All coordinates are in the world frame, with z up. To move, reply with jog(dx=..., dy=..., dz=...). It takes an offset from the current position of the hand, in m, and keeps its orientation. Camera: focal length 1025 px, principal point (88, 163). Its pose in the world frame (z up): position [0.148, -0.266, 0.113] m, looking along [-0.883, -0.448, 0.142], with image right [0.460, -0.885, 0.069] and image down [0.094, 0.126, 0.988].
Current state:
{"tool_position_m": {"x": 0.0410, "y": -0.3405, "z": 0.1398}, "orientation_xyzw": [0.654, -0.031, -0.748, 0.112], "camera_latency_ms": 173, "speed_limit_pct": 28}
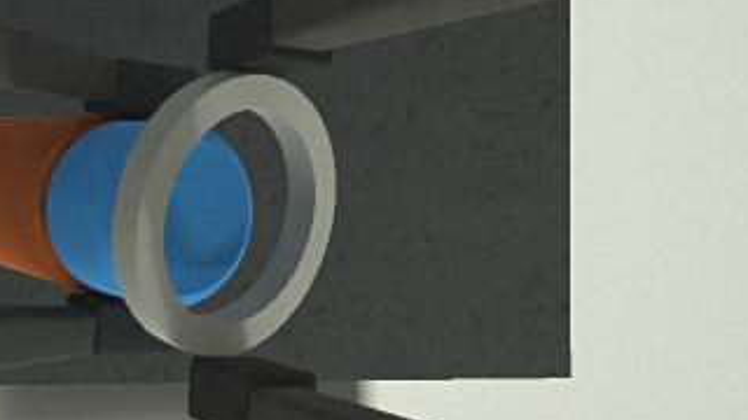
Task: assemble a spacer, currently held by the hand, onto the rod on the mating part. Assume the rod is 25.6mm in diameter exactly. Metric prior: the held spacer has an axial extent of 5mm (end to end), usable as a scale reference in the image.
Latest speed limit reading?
28%
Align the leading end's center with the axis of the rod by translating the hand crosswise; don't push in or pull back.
jog(dx=0.0001, dy=0.0011, dz=0.0011)
